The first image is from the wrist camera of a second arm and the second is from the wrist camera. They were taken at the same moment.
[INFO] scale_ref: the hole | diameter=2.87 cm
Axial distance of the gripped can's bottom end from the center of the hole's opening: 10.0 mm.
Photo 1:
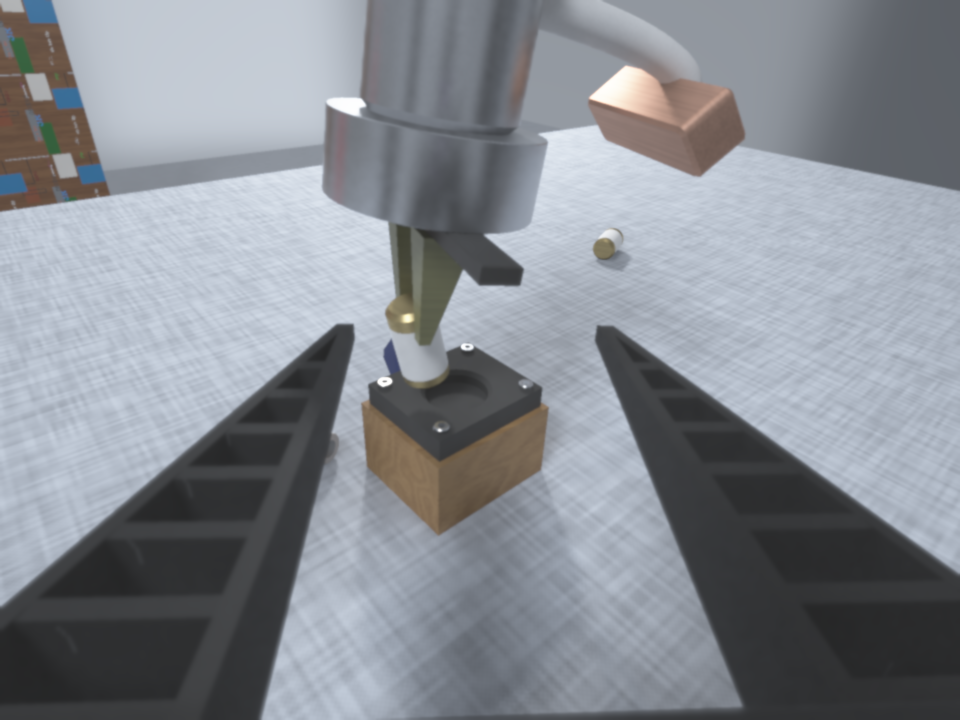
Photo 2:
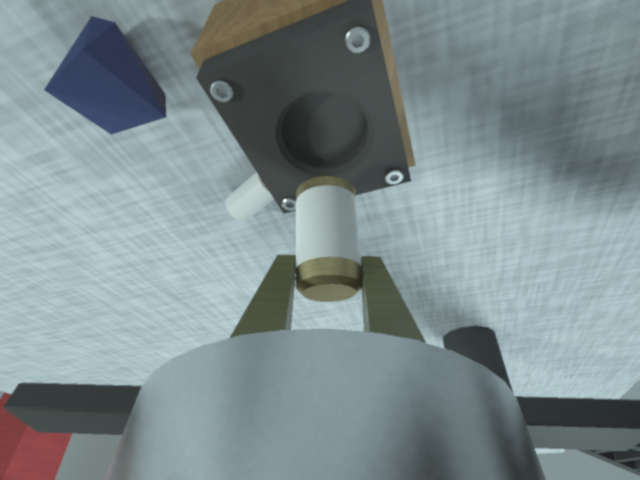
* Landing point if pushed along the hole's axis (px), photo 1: (427,395)
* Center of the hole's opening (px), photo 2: (324,137)
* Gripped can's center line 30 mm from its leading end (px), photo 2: (328,270)
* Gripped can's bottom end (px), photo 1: (427,376)
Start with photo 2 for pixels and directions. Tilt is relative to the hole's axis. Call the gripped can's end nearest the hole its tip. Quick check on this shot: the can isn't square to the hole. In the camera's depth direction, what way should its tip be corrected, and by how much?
Away from the camera, 11.8°
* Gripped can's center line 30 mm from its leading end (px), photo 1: (412,319)
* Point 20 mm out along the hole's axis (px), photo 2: (325,178)
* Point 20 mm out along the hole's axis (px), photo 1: (457,350)
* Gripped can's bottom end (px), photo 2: (325,189)
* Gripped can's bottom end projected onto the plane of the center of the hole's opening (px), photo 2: (325,170)
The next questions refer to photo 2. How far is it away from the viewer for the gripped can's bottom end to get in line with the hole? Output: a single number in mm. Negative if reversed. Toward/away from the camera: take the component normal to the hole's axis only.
-13.7
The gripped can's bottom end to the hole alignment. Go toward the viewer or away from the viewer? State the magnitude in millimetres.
Toward, 13.7 mm
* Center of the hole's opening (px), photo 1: (456,388)
